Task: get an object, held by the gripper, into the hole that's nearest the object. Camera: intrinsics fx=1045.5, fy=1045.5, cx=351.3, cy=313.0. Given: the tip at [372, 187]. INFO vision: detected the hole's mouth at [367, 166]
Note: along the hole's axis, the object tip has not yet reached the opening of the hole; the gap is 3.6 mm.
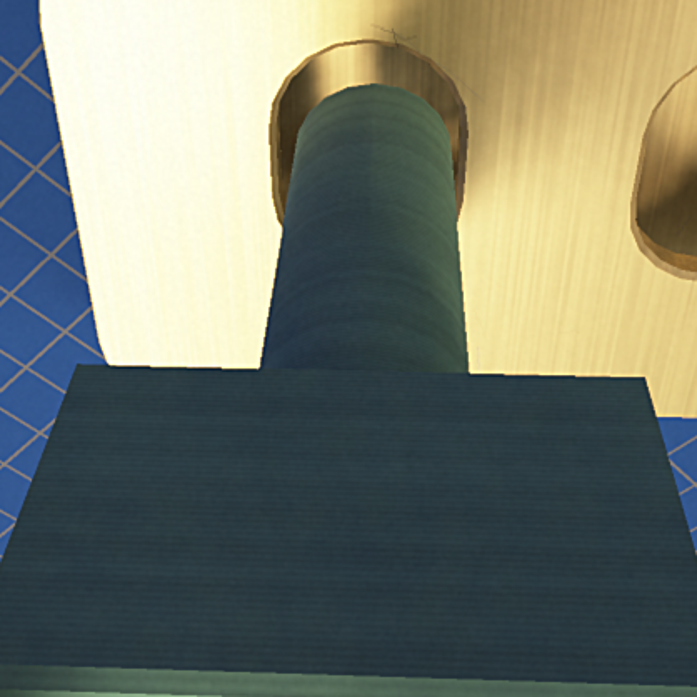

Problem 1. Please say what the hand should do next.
It's lined up and straight, so slide it straight in.
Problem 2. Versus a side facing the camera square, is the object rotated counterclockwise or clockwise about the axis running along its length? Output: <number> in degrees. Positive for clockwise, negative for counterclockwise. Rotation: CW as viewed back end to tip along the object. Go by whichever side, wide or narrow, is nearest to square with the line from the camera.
-1.3
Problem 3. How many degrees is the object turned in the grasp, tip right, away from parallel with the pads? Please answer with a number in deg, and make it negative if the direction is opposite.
2.1
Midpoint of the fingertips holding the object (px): [351, 608]
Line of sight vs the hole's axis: 29.0 degrees
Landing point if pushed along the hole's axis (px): [373, 175]
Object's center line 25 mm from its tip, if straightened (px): [368, 288]
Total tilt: 0.1 degrees
